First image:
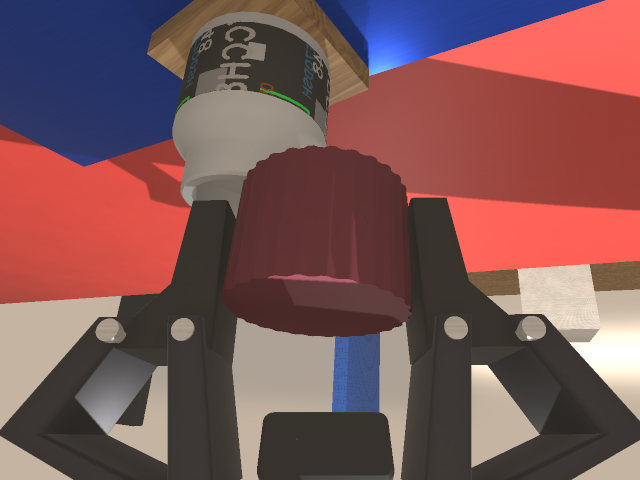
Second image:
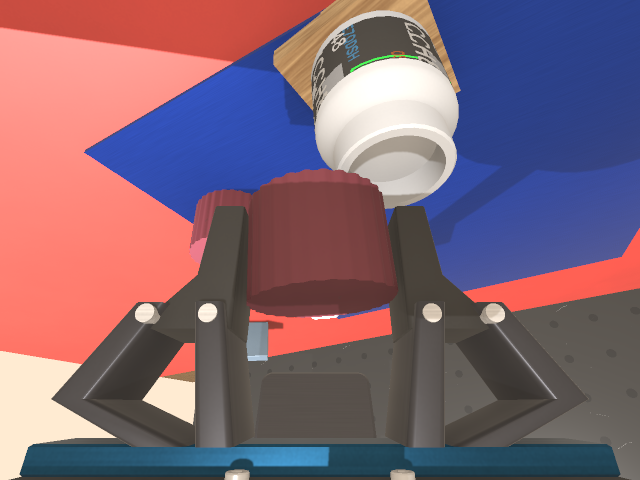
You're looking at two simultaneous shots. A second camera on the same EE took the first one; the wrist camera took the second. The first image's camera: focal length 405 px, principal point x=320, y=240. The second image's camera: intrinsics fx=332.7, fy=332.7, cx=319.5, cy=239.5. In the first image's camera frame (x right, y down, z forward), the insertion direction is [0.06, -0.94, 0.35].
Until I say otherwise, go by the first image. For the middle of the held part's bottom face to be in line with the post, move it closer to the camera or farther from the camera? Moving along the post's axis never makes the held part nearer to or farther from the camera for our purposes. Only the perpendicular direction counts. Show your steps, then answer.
The first image: leading end at x=324, y=200, post at x=243, y=203
The second image: leading end at x=316, y=208, post at x=395, y=174
Let g be the gap along the axis, d the offset away from the first image's camera, and s the offset to the right in the first image
s ≈ 22.7 mm
In the first image it looks -4.2 mm out along the axis: 0.91 g + 0.41 d - 0.04 s = -4.2
In the second image it looks 3.9 mm out along the axis: 0.76 g - 0.57 d - 0.32 s = 3.9
Solving: g = 3.3 mm, d = -15.2 mm
So: Farther
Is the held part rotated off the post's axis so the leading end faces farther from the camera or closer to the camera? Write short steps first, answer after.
If it were straight, the held part would be seen about 64° from end-on
It's seen about 56° from end-on
Its rear end leans 64 - 56 = 8° closer to the camera, so its leading end points farther from the camera
So: Farther
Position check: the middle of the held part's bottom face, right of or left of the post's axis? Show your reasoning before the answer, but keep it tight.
Leading end at x=324, y=200, post at x=243, y=203
Gap along the axis ≈ 3.2 mm
Pushed straight on, it lands at x=325, y=189
Its miss has a component of 79.7 px right
Scale that way ≈ 3.52 px/mm
Offset = 79.7 / 3.52 = 22.6 mm
So: Right
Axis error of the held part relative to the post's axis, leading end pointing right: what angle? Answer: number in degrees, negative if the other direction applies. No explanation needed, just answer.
+1
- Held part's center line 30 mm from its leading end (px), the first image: x=316, y=307
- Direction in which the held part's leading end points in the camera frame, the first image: [0.07, -0.88, 0.47]
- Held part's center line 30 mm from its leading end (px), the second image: x=322, y=298
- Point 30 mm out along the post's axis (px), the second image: x=416, y=259
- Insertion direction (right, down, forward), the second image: [-0.06, -0.85, 0.53]
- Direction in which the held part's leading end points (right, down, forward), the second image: [-0.07, -0.91, 0.41]
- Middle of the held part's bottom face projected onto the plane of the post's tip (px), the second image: x=315, y=201
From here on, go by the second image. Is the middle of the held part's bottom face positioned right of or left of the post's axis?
Left
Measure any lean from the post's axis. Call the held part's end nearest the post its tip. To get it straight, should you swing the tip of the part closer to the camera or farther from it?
farther
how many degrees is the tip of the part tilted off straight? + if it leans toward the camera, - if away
+8°
